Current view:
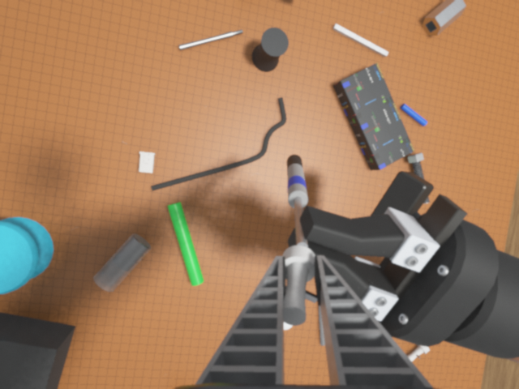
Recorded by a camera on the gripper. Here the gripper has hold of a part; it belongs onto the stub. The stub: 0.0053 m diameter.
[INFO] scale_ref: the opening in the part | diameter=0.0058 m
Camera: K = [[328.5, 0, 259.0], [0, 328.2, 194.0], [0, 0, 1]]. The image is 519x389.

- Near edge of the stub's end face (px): [301, 242]
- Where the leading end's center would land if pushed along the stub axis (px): [298, 244]
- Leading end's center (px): [299, 258]
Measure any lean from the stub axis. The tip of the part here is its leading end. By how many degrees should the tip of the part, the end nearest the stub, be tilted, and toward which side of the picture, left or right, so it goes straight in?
6° to the left
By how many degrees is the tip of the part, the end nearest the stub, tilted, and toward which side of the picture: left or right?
6° to the right
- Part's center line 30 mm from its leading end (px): [293, 310]
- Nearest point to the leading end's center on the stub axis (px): [303, 261]
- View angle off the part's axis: 39°
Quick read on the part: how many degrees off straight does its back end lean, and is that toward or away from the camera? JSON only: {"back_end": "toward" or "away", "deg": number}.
{"back_end": "away", "deg": 4}
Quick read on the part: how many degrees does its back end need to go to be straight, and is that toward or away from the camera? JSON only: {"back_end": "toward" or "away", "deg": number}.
{"back_end": "toward", "deg": 4}
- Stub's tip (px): [302, 247]
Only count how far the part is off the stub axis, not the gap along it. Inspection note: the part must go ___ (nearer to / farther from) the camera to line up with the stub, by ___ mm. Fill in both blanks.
Farther from, 1.8 mm
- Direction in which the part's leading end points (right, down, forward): [0.17, -0.46, 0.87]
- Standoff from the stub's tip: 12.2 mm
